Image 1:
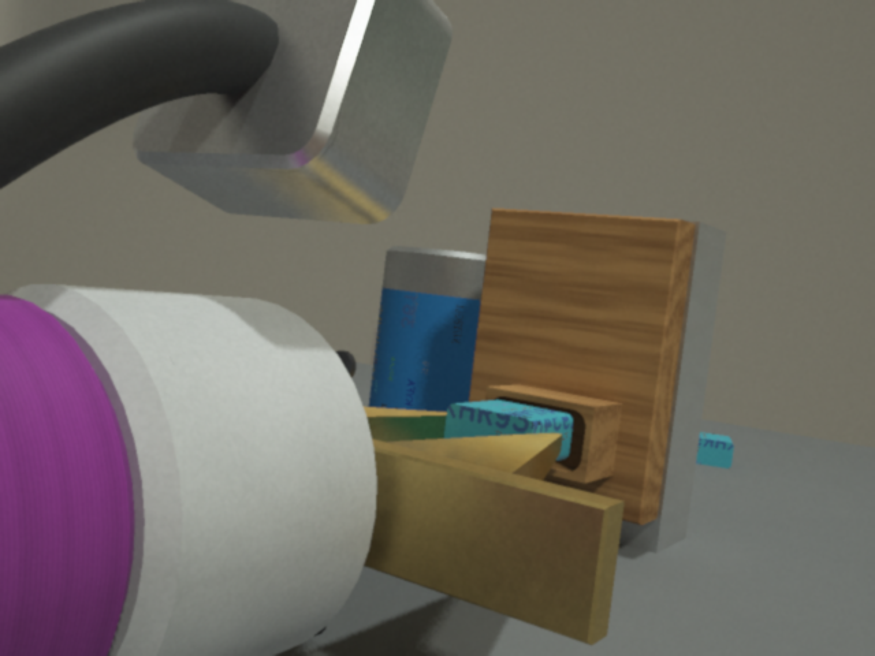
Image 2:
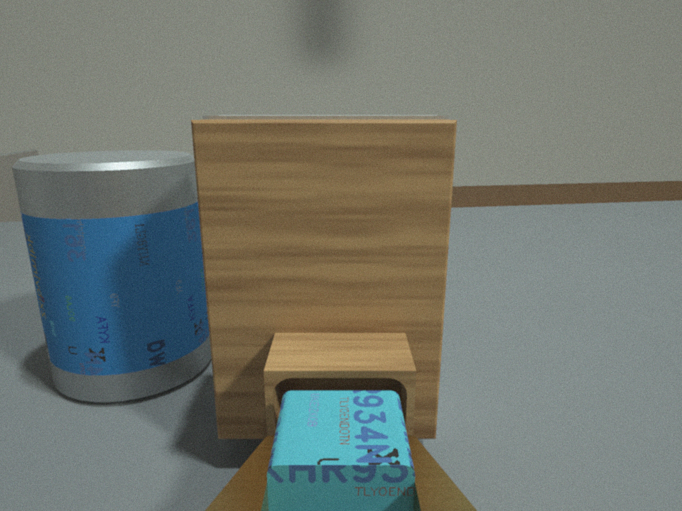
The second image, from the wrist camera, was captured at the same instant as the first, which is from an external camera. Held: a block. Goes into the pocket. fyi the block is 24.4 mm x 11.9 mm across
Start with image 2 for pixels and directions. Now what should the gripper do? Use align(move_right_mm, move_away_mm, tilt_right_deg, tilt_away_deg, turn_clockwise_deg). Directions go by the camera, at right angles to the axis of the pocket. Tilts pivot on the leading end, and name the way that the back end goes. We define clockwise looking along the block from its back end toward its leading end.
align(-0.2, 1.5, 0, 0, 0)
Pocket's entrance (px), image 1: [534, 433]
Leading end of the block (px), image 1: [529, 428]
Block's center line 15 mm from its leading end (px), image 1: [500, 433]
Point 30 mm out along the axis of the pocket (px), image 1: [475, 442]
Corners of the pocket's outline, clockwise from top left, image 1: [491, 393], [587, 412], [579, 475], [484, 452]
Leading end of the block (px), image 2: [340, 415]
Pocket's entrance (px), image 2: [340, 411]
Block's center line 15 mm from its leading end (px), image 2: [340, 465]
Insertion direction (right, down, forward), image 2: [0.00, -0.28, 0.96]
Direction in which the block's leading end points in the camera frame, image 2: [0.00, -0.28, 0.96]
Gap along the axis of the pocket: 4 mm
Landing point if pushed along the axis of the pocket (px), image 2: [340, 405]
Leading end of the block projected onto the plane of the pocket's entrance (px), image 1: [535, 428]
